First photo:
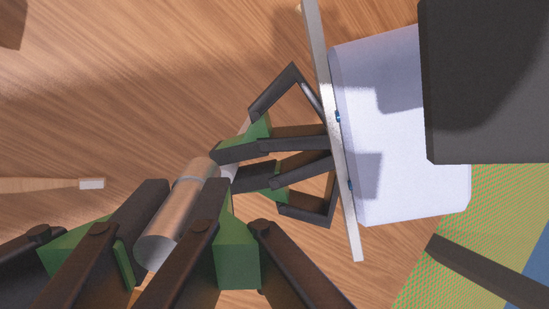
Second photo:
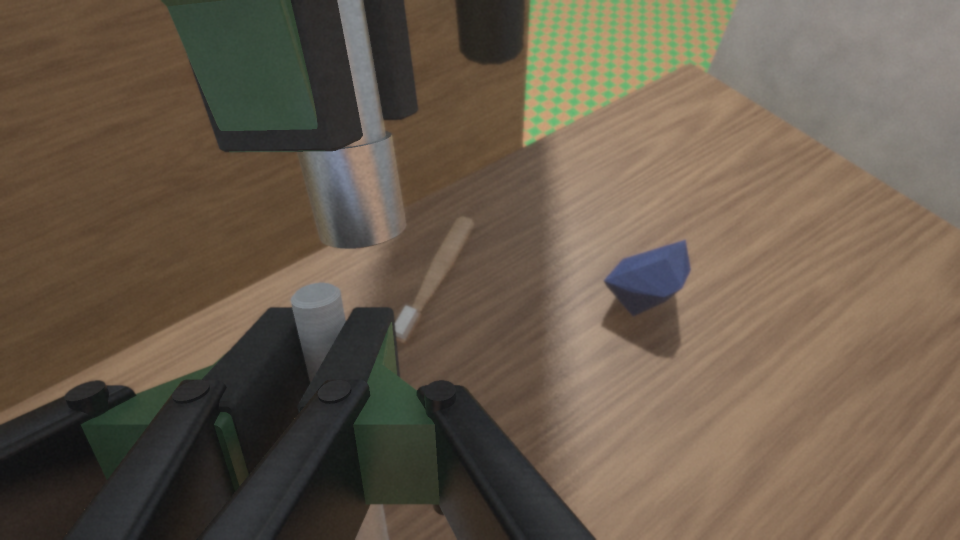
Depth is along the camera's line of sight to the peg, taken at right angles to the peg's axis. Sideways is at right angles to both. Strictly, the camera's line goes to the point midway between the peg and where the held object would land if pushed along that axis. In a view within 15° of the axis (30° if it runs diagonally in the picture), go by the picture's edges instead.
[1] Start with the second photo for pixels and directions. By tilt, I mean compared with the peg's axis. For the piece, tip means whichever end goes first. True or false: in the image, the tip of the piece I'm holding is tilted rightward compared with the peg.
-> True
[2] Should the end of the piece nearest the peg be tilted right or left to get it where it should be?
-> left
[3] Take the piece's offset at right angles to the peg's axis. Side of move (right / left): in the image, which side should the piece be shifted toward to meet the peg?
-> Left
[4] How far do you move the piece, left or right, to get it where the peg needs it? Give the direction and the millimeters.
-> 10.2 mm left
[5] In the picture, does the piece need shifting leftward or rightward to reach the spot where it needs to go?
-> It needs shifting leftward.
